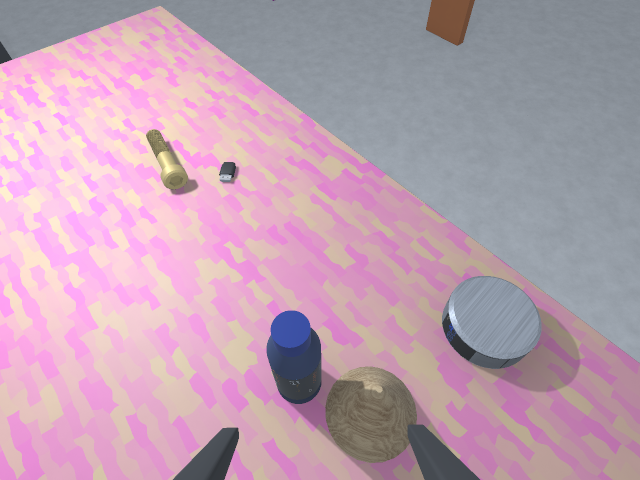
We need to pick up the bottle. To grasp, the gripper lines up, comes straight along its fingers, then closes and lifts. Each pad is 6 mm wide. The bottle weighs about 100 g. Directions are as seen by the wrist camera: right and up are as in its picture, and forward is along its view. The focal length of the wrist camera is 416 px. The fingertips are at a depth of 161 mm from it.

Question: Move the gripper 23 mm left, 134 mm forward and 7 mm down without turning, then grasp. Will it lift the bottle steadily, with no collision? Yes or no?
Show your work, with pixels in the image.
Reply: Open fingertips: (243, 355) and (334, 353)
Their height above the table: 106 mm
Way in: clear.
The fingers overlap it by 5 mm from their tips.
They meet a corner or a slope.
That's too steep for friction to hold.
Answer: No
